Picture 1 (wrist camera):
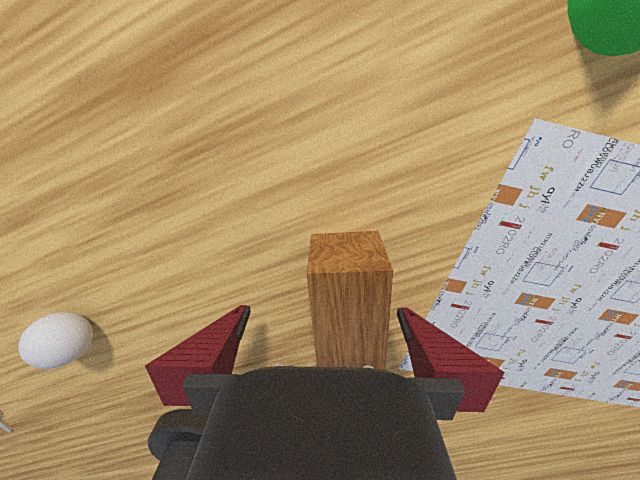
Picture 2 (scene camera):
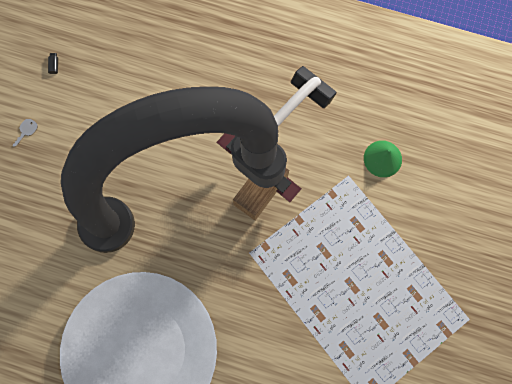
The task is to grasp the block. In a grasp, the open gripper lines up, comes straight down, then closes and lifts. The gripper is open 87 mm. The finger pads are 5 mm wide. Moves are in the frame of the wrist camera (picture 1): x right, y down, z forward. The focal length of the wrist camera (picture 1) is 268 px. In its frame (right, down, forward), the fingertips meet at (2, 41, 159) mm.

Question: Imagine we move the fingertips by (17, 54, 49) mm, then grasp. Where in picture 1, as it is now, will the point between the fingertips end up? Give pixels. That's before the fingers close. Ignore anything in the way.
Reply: (344, 362)

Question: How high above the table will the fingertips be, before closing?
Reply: 20 mm

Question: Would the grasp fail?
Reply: Yes

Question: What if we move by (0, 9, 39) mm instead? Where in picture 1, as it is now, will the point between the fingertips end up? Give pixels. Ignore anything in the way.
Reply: (322, 307)

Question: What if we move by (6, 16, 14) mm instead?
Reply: (331, 328)

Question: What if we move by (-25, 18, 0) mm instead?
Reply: (281, 340)
